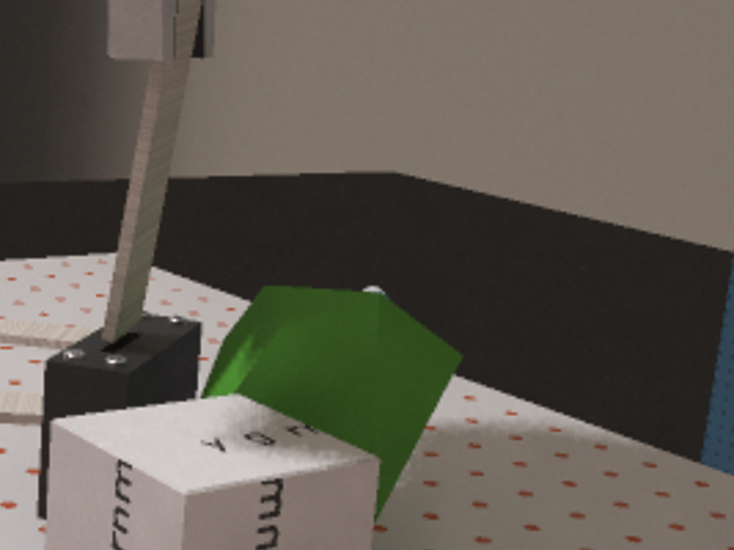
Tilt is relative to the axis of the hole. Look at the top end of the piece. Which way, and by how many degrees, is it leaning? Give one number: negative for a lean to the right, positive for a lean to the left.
-6°
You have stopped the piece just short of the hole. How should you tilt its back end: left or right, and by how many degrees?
Left, 6°
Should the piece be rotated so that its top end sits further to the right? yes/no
no
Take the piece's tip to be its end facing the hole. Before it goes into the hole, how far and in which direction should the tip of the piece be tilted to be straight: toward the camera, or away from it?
6° toward the camera
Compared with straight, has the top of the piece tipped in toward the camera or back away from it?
It has tipped 6 degrees in toward the camera.
